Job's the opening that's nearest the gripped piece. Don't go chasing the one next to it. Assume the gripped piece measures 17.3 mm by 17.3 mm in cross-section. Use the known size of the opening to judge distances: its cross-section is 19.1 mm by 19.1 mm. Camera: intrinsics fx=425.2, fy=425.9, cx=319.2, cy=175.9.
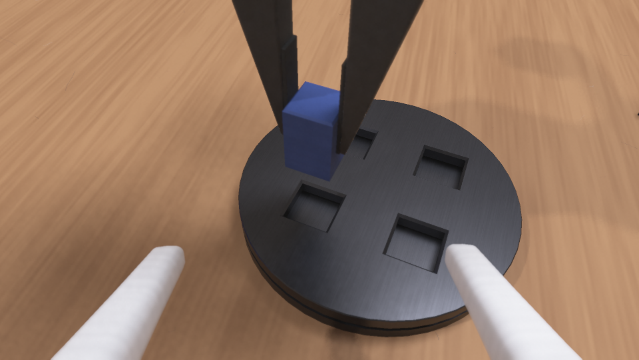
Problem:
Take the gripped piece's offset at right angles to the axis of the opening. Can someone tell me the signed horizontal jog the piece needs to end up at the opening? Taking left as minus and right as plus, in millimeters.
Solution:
-0.7 mm
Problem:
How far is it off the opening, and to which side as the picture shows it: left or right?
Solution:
0.7 mm to the right
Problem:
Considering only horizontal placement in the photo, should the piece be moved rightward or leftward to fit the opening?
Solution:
It should be moved leftward.
